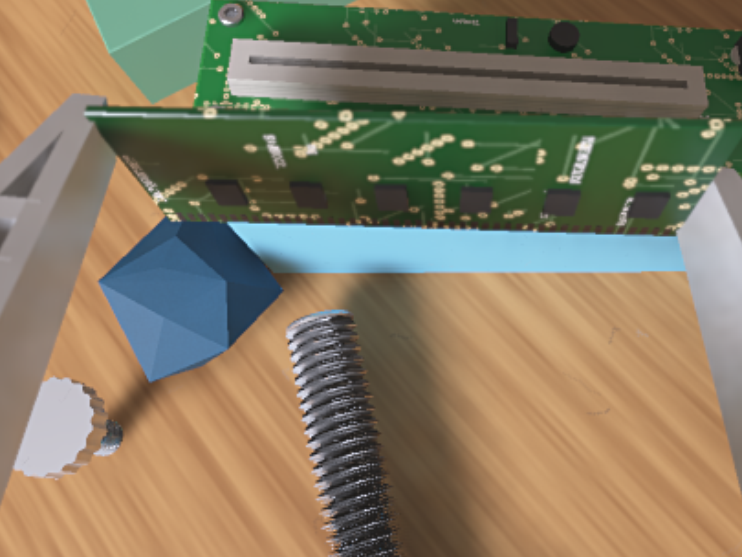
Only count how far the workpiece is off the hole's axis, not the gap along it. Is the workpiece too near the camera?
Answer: Yes

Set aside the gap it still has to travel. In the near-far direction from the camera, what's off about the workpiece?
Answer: It's too near the camera.

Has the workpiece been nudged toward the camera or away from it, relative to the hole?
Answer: Toward it

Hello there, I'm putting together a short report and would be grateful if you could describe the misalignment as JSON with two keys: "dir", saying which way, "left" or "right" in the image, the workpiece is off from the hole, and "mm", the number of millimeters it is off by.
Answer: {"dir": "left", "mm": 3.3}

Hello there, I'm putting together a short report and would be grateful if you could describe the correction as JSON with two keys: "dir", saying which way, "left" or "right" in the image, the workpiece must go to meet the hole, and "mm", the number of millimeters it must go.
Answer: {"dir": "right", "mm": 3.3}

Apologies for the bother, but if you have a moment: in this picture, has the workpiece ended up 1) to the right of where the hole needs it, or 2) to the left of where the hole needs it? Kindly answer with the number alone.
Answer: 2

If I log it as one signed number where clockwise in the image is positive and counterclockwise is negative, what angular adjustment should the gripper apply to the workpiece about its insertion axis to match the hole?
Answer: -2°

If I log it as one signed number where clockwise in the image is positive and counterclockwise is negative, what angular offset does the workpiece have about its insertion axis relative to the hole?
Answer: 2°

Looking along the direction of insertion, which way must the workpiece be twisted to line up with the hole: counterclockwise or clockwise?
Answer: counterclockwise

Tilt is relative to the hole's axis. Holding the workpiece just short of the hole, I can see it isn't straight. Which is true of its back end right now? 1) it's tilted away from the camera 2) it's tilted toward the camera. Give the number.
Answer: 1

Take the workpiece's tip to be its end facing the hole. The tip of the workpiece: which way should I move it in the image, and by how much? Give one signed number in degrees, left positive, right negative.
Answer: 7°

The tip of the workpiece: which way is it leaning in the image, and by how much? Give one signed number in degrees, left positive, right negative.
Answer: -7°

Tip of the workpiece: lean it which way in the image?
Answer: Left
